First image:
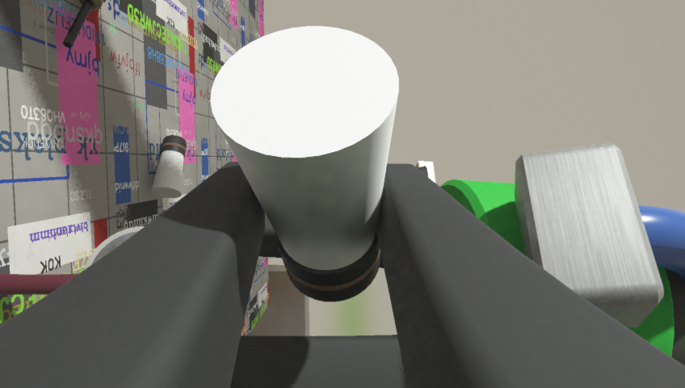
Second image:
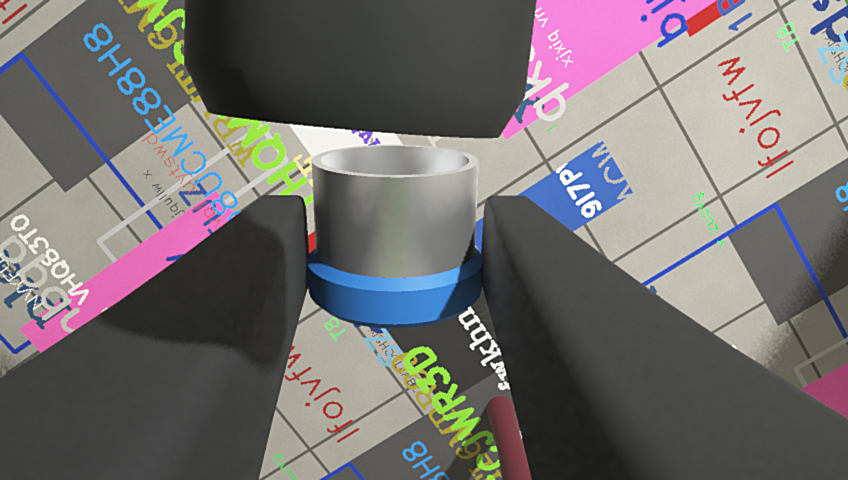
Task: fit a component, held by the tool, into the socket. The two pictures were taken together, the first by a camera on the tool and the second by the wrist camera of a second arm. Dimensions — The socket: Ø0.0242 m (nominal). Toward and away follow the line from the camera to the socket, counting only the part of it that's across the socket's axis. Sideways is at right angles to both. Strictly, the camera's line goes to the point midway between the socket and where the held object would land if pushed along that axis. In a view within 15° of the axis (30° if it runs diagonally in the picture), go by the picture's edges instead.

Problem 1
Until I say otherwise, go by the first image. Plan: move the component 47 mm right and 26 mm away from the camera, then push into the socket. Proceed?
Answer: No. That move goes the wrong way. Tilt the component's rear end 3° right and 7° towards the camera, pivoting on its leading end. Shift the component 47 mm left and 26 mm away from the camera. Then slide it straight in.

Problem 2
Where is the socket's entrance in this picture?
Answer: (134, 271)

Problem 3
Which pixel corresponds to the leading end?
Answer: (333, 262)

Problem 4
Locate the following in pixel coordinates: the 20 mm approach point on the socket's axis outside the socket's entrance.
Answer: (107, 239)

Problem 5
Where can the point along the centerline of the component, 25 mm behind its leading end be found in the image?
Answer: (324, 207)

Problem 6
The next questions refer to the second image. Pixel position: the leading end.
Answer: (357, 123)

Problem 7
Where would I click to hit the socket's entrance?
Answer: (395, 158)

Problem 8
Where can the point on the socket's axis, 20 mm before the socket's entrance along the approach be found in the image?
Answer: (395, 29)

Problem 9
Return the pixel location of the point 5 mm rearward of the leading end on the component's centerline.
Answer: (362, 51)

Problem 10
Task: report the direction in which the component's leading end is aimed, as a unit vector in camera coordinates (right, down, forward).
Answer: [-0.09, 0.97, 0.22]

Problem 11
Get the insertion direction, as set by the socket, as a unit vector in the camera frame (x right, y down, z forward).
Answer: [-0.01, 0.95, 0.32]

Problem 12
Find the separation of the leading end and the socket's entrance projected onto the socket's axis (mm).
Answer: 13

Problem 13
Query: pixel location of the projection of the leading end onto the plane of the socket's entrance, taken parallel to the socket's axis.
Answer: (361, 289)

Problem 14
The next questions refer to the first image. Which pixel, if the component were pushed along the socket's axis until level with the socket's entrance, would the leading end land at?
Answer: (332, 280)

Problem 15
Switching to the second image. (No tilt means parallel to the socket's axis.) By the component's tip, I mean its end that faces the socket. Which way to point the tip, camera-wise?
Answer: Away from the camera.

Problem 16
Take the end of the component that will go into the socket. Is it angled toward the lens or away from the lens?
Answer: Toward the lens
